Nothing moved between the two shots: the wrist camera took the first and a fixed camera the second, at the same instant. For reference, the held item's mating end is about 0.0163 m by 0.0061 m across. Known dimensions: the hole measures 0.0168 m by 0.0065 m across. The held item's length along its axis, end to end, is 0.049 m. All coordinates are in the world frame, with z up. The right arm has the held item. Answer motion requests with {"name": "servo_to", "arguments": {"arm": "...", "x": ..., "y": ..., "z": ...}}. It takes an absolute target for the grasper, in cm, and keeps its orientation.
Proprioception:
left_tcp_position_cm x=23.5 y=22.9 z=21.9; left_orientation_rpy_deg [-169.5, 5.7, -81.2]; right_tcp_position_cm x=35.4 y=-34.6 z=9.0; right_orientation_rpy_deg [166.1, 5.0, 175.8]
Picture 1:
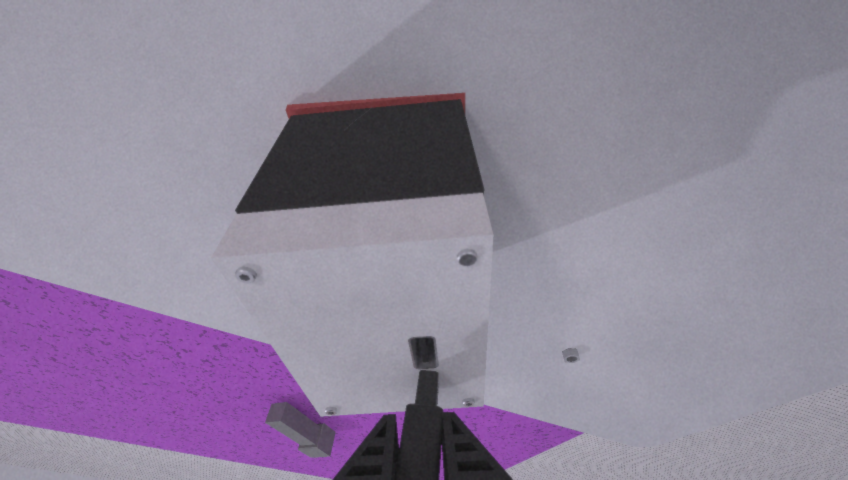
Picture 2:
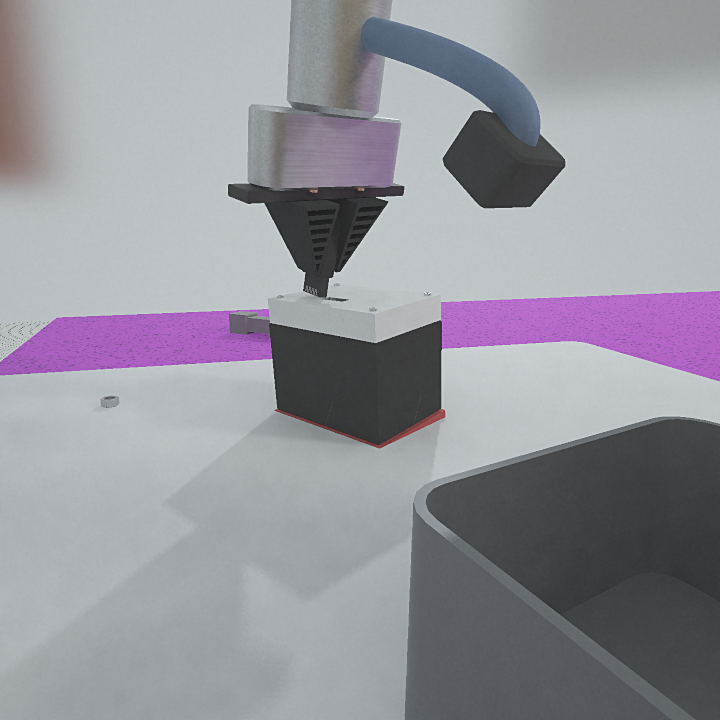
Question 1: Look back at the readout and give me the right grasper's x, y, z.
x=35.4 y=-34.6 z=9.0

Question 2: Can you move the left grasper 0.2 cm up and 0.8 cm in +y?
{"name": "servo_to", "arguments": {"arm": "left", "x": 23.5, "y": 23.7, "z": 22.1}}
